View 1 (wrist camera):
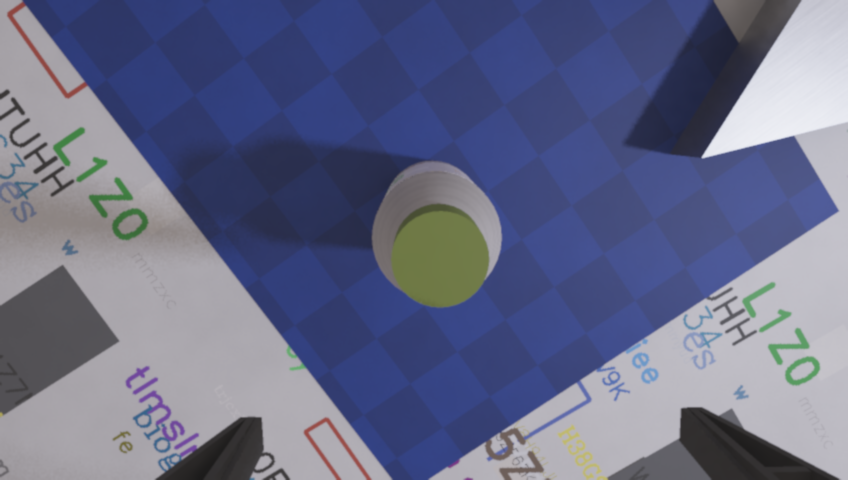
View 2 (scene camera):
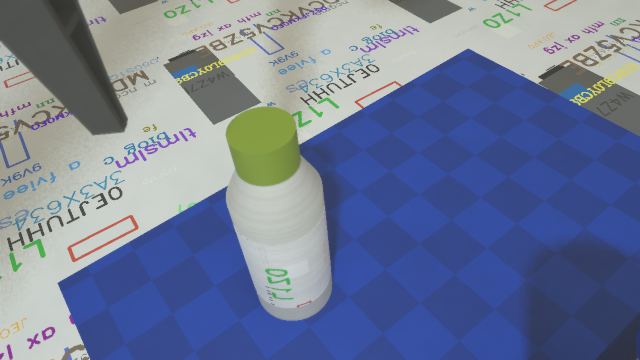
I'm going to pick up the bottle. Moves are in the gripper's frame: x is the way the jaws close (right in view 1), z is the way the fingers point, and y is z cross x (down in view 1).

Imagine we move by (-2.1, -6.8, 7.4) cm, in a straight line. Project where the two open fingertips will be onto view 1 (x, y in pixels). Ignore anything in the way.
(238, 120) and (529, 114)

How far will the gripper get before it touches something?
All the way
